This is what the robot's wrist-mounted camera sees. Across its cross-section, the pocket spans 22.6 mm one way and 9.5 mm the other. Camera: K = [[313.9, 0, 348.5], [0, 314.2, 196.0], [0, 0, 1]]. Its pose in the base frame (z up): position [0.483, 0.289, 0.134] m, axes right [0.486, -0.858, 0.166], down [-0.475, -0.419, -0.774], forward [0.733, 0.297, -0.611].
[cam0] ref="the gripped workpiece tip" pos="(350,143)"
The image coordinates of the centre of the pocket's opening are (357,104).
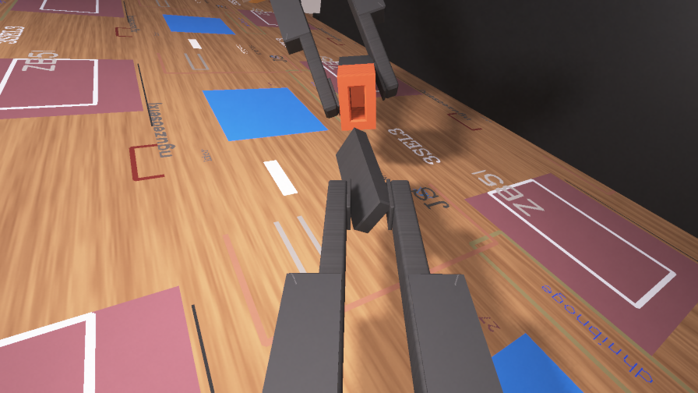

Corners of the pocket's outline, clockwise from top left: (349,87), (364,87), (365,119), (351,120)
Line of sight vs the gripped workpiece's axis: 35.6 degrees
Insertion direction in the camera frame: [0.01, -0.64, 0.77]
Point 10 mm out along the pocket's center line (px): (357,111)
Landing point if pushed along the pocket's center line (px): (350,120)
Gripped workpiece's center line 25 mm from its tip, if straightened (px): (349,166)
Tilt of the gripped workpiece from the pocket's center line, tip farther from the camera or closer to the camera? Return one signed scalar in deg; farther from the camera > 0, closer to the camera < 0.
-4.1
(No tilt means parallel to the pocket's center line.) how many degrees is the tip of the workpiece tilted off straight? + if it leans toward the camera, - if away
+4.1°
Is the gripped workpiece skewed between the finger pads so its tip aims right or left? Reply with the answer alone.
Left
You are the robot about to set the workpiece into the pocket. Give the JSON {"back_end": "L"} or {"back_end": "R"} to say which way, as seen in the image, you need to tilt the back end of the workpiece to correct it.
{"back_end": "L"}
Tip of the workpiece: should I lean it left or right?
Right.
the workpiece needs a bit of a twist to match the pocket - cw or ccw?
ccw
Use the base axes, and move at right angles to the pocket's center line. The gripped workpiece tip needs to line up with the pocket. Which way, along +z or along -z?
+z
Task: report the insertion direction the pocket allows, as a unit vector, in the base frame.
[0.87, 0.49, 0.03]
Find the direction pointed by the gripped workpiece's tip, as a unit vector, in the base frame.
[0.76, 0.65, 0.07]
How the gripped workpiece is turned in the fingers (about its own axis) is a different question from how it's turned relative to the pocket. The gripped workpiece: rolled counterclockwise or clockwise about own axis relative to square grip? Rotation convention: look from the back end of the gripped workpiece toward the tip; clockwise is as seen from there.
Clockwise
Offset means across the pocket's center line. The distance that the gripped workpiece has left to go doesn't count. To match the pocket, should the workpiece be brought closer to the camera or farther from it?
Closer
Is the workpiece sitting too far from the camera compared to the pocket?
Yes
